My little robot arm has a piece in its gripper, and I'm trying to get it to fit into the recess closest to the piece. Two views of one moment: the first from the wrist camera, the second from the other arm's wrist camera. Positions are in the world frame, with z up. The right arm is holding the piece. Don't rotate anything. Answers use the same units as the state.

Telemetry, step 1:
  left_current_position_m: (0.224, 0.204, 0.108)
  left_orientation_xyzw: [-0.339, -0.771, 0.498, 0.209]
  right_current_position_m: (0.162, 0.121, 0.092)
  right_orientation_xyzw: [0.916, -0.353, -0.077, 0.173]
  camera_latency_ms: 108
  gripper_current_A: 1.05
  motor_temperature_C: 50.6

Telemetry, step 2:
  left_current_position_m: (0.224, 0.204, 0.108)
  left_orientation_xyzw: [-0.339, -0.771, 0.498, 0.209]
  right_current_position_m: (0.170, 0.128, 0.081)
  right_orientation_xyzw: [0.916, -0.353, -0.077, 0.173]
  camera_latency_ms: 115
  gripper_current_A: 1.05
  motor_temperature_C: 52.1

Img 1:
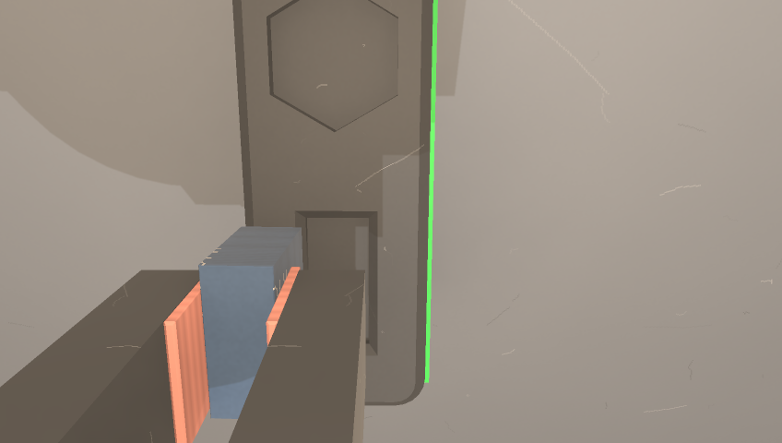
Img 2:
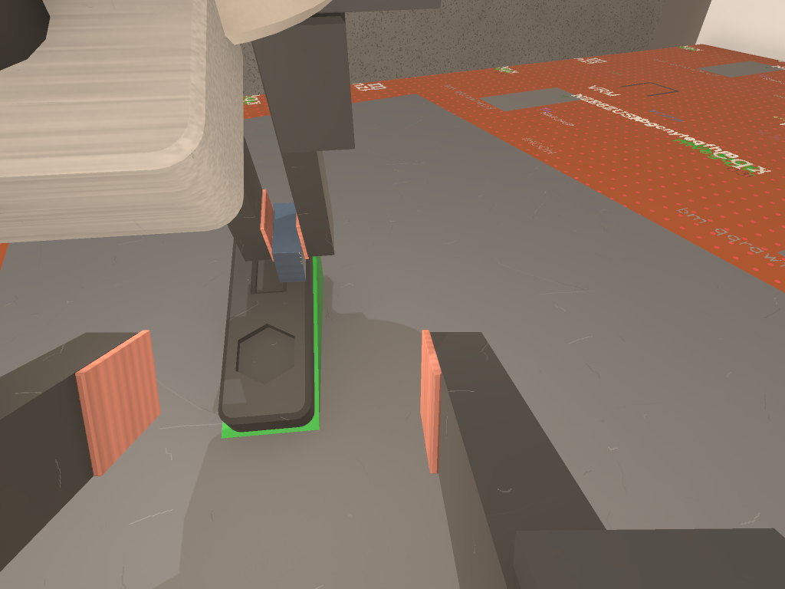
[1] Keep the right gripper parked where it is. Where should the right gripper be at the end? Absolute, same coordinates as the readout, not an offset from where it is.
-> (0.170, 0.128, 0.081)
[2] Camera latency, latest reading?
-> 115 ms
